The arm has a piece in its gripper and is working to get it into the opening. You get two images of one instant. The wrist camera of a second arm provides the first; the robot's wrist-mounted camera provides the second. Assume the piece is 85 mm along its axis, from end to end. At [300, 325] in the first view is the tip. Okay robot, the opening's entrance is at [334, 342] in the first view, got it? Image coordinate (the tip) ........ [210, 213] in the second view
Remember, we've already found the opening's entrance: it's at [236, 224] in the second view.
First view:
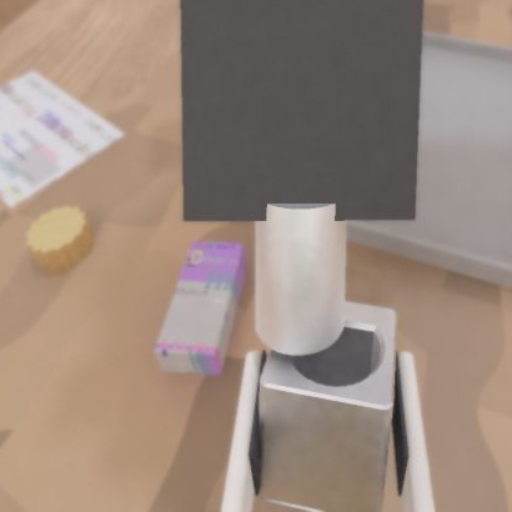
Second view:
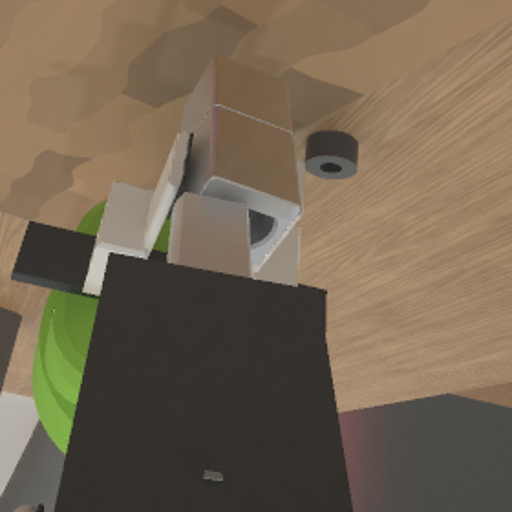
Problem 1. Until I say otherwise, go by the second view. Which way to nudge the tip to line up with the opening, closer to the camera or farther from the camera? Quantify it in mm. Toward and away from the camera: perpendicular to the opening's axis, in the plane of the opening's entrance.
4 mm farther
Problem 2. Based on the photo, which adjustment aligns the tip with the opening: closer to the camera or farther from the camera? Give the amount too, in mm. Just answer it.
4 mm farther
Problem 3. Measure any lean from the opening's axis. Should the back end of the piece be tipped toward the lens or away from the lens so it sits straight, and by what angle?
Away from the lens, 8°
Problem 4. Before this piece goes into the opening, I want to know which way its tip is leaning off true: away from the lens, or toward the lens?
Away from the lens
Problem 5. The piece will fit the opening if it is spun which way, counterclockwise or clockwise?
clockwise
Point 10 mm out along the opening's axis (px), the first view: [338, 293]
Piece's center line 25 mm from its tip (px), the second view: [207, 305]
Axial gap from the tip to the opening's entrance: 1 mm
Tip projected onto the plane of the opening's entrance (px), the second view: [210, 210]
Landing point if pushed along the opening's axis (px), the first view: [299, 329]
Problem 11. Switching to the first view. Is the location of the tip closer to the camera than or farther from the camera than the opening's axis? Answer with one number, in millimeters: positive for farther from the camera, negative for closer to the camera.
+2
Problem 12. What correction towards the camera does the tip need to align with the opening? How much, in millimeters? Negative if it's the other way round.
+2
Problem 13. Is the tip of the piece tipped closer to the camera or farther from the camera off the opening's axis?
Closer
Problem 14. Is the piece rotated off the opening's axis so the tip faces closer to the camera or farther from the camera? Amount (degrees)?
7° closer
